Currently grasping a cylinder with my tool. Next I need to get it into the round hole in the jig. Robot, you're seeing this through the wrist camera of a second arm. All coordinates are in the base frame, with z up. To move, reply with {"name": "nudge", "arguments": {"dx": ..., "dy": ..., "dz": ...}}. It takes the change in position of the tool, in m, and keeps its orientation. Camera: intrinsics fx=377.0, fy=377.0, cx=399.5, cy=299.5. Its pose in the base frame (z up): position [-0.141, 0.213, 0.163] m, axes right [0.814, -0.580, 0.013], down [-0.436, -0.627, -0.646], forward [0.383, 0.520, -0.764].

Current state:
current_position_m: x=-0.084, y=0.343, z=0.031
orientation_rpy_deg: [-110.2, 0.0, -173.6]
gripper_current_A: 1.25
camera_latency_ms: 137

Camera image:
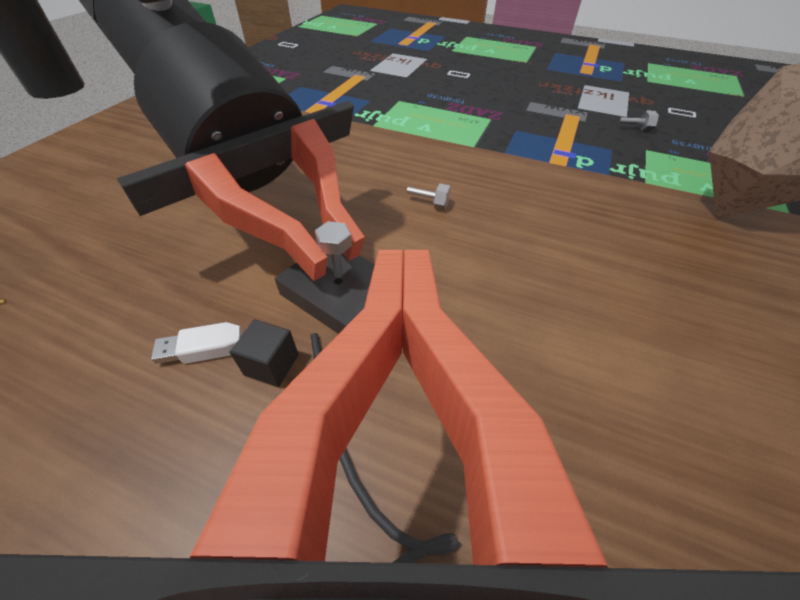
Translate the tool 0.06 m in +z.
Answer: {"name": "nudge", "arguments": {"dx": 0.000, "dy": 0.000, "dz": 0.060}}
